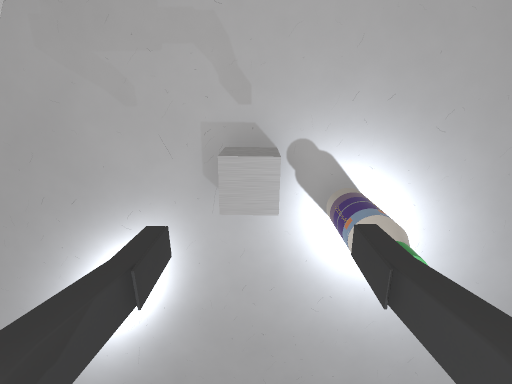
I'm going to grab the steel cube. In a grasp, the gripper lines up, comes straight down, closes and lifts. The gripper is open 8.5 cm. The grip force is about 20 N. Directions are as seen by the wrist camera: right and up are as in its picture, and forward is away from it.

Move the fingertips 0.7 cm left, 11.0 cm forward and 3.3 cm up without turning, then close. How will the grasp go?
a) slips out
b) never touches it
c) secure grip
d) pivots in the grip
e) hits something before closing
c

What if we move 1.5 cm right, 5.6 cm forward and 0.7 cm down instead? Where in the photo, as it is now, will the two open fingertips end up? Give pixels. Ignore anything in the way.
(218, 236) and (345, 235)

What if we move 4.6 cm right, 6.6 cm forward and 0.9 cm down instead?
(264, 237) and (385, 236)
